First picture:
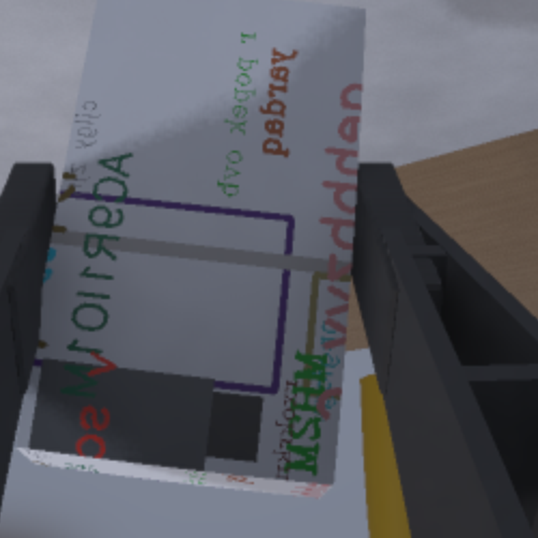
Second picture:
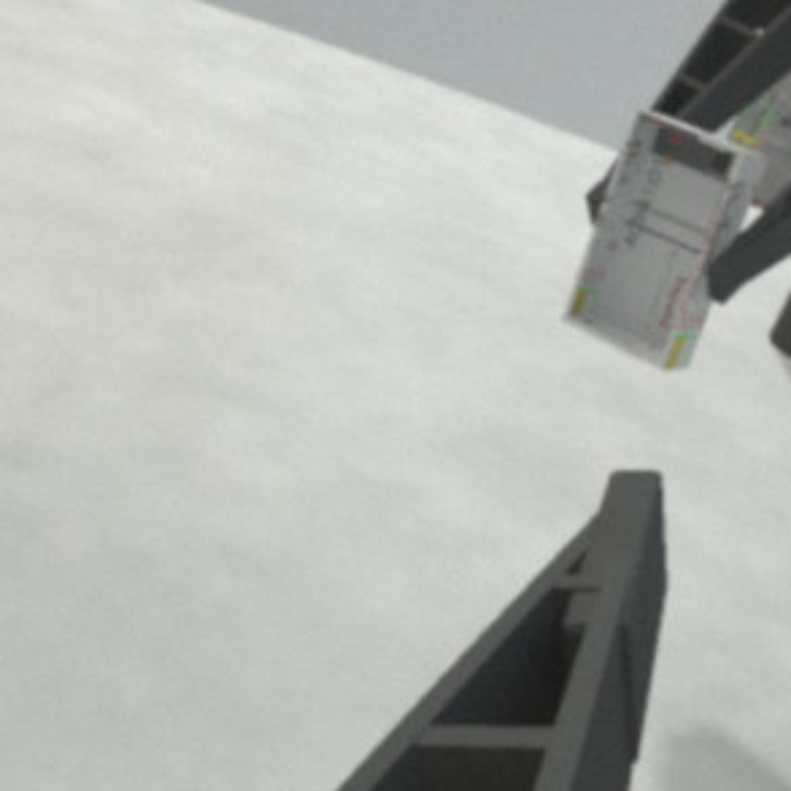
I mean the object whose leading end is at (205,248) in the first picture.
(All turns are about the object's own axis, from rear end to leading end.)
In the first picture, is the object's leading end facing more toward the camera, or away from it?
Away

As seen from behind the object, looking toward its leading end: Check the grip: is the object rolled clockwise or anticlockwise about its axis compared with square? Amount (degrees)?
Clockwise, 7°

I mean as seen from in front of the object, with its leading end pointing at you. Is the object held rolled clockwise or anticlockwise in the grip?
Anticlockwise
